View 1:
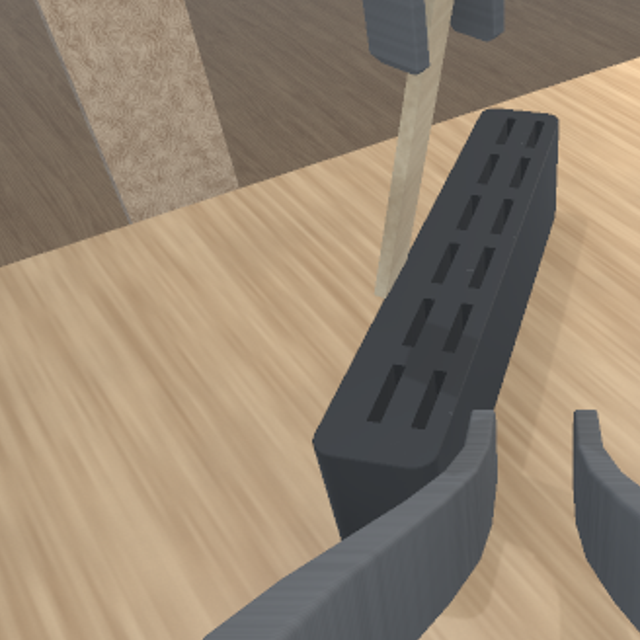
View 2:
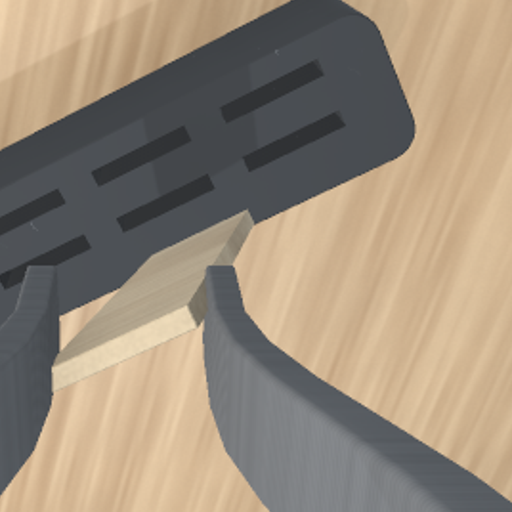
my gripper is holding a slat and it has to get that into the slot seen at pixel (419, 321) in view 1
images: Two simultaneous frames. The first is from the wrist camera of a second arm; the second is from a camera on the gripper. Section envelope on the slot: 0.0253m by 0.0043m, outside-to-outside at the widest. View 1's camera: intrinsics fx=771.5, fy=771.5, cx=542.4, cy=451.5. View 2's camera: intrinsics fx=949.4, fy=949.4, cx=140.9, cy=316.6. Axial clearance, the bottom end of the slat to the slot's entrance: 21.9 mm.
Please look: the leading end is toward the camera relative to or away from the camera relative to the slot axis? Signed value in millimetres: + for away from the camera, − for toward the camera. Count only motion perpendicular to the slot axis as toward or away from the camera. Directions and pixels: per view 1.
-4.2
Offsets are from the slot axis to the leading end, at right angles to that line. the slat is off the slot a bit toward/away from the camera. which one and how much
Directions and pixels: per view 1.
toward, 4.2 mm
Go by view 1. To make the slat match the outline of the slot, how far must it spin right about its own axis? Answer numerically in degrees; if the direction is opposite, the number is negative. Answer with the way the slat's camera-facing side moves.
-1.9
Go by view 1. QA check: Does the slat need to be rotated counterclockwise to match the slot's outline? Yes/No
No
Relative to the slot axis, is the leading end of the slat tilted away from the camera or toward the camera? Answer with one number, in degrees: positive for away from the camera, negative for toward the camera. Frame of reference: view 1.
-1.1
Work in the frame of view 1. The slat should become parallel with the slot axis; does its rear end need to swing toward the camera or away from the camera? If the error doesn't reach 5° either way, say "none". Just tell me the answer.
none
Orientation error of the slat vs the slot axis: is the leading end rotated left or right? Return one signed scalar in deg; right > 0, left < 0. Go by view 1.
-14.9
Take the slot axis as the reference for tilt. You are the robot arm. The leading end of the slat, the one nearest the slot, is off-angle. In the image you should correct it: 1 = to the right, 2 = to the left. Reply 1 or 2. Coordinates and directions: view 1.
1
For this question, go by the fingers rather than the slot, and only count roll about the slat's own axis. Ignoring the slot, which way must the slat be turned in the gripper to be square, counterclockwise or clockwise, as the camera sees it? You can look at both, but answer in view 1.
It must be turned clockwise in the gripper.
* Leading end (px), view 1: (391, 276)
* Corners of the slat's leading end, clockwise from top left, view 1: (396, 255), (407, 258), (385, 299), (373, 295)
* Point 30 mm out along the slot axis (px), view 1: (409, 243)
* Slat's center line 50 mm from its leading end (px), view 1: (417, 116)
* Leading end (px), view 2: (202, 239)
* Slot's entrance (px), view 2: (165, 203)
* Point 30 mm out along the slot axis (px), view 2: (168, 247)
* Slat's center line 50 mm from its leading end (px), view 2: (161, 293)
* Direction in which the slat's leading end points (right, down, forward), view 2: [0.21, -0.27, 0.94]
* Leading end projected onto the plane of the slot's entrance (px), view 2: (197, 208)
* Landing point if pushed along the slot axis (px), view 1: (399, 332)
